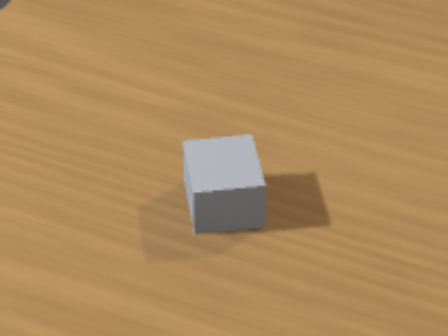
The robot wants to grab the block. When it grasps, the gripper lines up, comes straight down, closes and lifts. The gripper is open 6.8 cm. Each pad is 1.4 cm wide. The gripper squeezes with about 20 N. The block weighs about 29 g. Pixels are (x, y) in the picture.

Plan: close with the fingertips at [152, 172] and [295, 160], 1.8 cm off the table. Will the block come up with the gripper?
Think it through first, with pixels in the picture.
Way in: clear.
The fingers overlap it by 0.7 cm from their tips.
Width at the pads: 3.2 cm
Once gripped, the pads press on it head-on.
Weight: about 29 g
Center of mass: [223, 183], 0.6 cm horizontally from the middle of where it's gripped
The pads can hold that.
Answer: Yes
